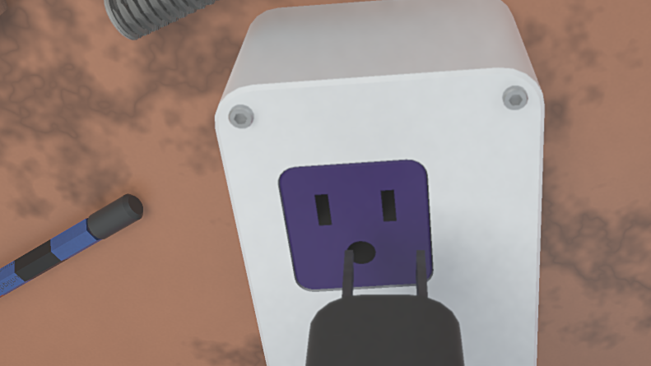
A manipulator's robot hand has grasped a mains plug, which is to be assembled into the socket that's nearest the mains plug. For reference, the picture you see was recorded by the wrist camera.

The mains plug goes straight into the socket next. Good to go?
No. Turn the mains plug 4° counterclockwise, as seen from its tail end. Shift the mains plug 5 mm left and 2 mm to the near side. Then guide it straight in.
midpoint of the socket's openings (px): (358, 229)
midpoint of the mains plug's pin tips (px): (384, 283)
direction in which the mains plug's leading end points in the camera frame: [0.00, -0.52, 0.85]
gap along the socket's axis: 14 mm
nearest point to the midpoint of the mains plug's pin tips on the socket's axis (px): (356, 274)
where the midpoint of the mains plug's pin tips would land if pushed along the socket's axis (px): (384, 238)
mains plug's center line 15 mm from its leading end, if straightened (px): (384, 343)
